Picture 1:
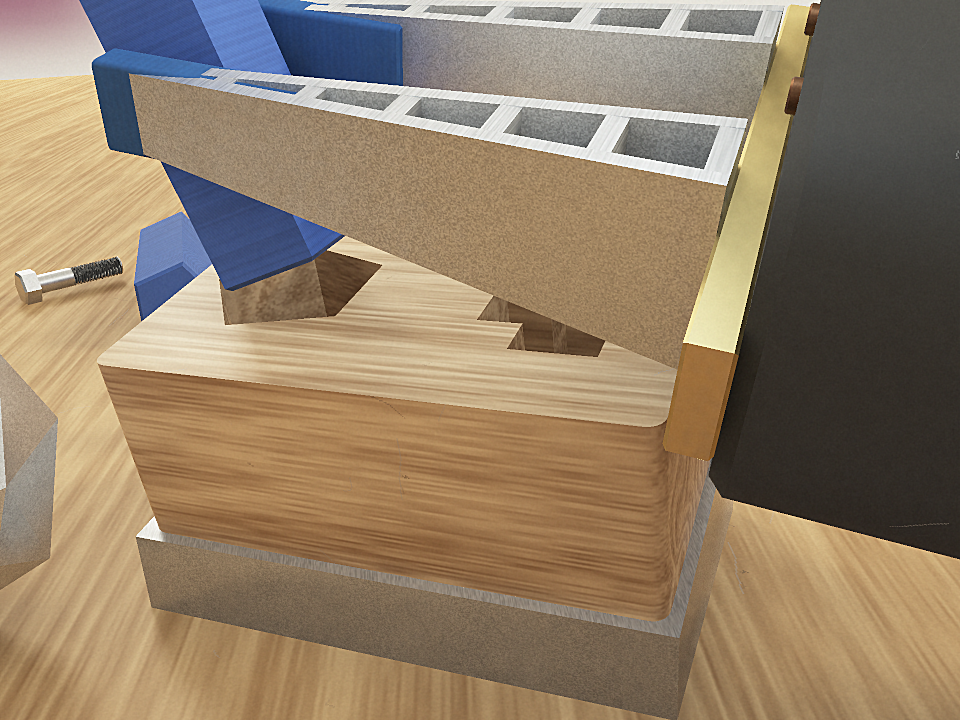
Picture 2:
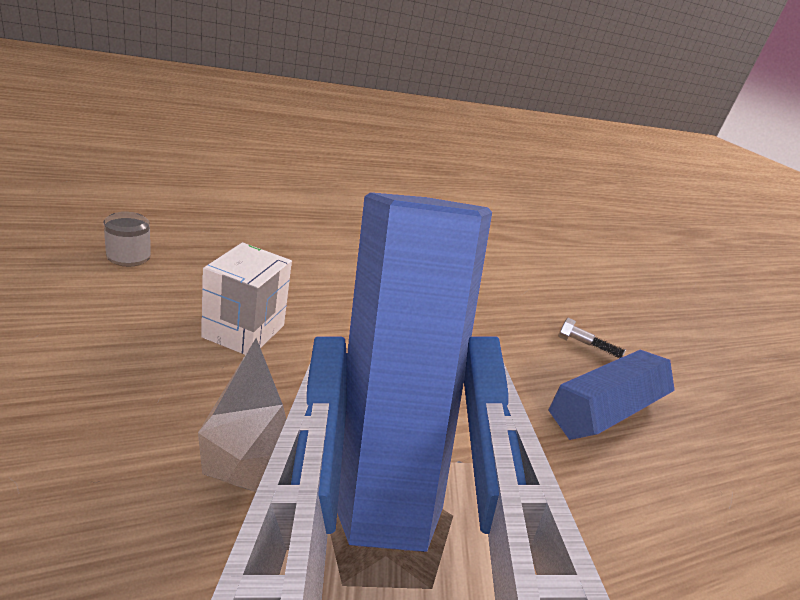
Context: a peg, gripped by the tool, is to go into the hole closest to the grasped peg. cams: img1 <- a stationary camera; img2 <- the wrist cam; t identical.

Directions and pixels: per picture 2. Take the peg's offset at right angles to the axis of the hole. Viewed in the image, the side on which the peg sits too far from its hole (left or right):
Left
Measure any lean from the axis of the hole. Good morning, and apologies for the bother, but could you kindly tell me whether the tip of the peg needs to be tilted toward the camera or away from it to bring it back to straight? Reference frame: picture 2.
Away
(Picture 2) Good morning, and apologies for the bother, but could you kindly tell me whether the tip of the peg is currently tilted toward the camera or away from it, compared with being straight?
Toward
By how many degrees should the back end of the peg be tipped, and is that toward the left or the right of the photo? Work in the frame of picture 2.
4°, toward the left.
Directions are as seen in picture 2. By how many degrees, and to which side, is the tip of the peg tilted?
4° to the left
